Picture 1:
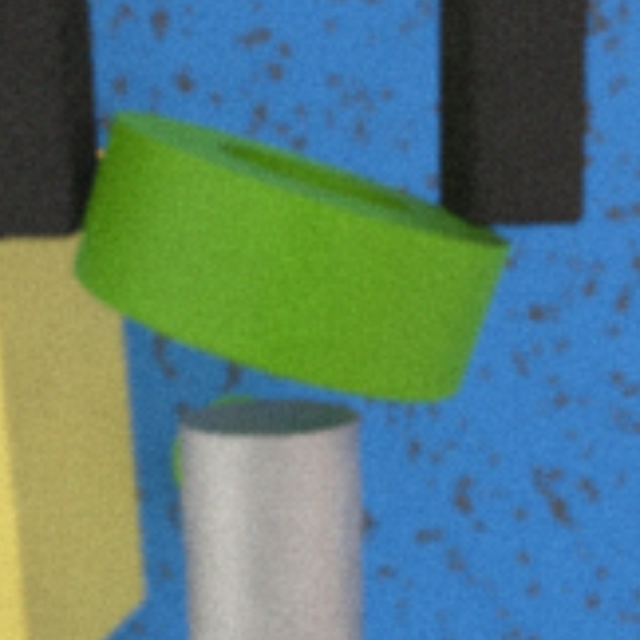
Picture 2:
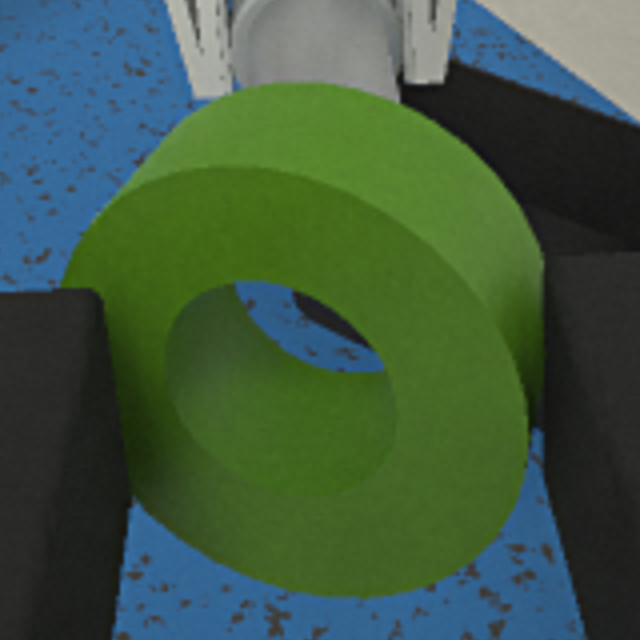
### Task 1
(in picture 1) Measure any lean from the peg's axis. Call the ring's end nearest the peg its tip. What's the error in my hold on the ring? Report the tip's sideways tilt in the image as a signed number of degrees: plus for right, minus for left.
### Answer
-19°
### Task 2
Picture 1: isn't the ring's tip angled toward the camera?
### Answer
no
